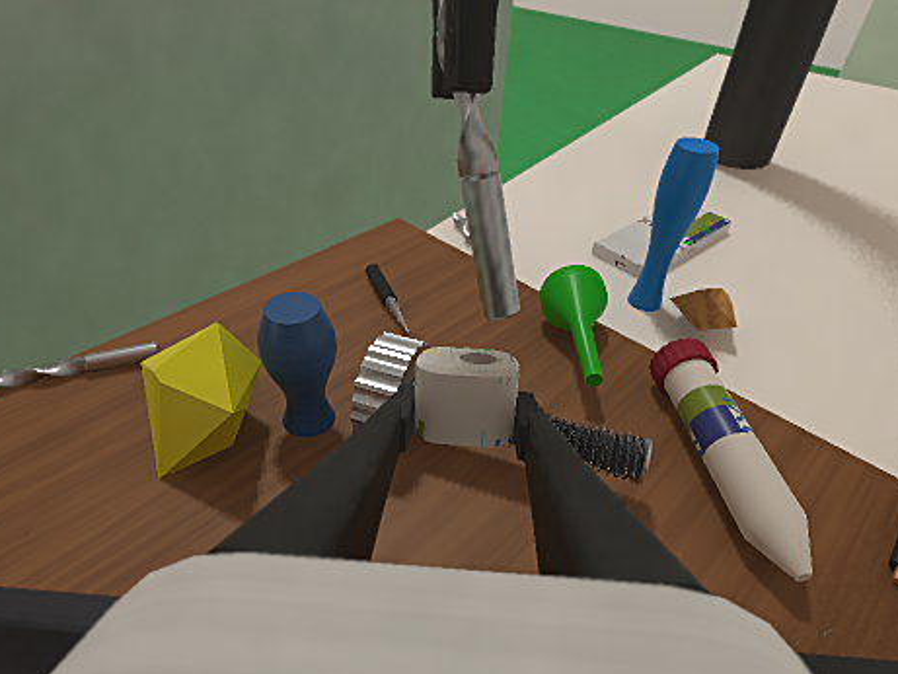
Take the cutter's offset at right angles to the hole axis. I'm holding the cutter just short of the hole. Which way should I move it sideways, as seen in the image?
Left.
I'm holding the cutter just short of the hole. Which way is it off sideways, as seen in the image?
Right.
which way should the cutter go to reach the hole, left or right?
left
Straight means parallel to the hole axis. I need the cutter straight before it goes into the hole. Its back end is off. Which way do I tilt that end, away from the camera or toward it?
Away from the camera.
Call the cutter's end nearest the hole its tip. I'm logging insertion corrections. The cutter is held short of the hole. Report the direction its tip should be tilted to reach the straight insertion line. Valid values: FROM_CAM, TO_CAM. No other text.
TO_CAM
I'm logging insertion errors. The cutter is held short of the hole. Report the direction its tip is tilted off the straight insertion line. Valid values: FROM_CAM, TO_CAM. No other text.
FROM_CAM
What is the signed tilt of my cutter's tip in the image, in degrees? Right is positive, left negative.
13°
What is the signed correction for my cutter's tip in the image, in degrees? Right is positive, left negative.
-13°
